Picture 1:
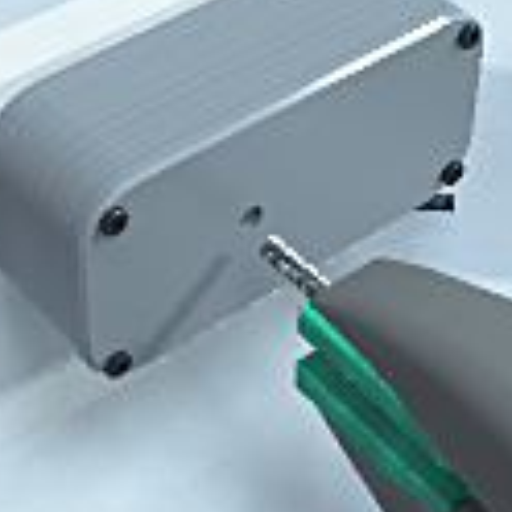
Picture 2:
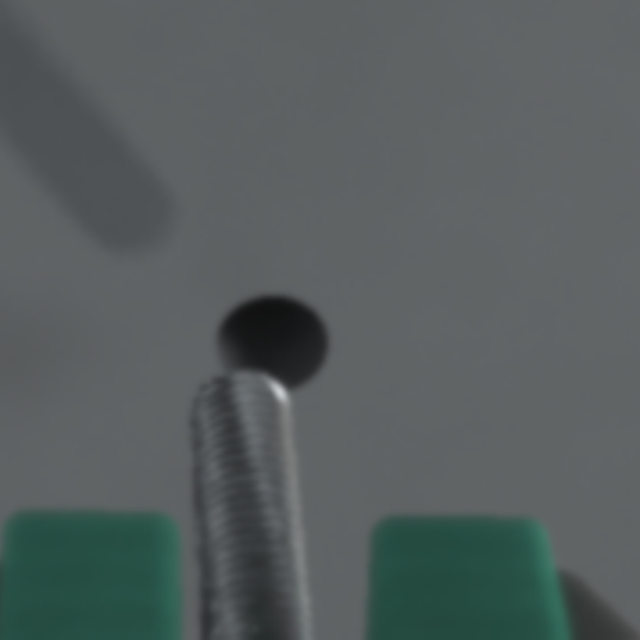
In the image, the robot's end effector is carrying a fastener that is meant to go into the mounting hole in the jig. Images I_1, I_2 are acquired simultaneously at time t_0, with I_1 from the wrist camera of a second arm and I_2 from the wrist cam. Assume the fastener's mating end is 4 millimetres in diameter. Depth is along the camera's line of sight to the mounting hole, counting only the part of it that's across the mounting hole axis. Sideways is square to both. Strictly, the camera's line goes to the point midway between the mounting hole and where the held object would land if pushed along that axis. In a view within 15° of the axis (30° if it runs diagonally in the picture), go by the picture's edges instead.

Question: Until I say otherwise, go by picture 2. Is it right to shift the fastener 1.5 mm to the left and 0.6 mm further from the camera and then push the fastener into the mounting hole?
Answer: No. That move goes the wrong way. Move the fastener 1.5 mm to the right and 0.6 mm further from the camera. Then push it straight in.
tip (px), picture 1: (268, 245)
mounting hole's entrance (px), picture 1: (251, 219)
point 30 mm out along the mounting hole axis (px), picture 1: (379, 333)
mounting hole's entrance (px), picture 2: (272, 344)
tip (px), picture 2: (239, 410)
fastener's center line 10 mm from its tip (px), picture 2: (251, 587)
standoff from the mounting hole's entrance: 4.8 mm
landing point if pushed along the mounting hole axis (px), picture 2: (234, 334)
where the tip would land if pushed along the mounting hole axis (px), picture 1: (248, 227)

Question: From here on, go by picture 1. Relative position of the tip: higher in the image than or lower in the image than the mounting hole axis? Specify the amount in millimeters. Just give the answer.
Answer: 1.2 mm lower

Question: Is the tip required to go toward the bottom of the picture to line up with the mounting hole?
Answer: no

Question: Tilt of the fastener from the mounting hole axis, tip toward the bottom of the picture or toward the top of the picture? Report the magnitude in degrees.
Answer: 0°

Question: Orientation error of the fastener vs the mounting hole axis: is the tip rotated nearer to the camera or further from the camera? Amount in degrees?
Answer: 0°
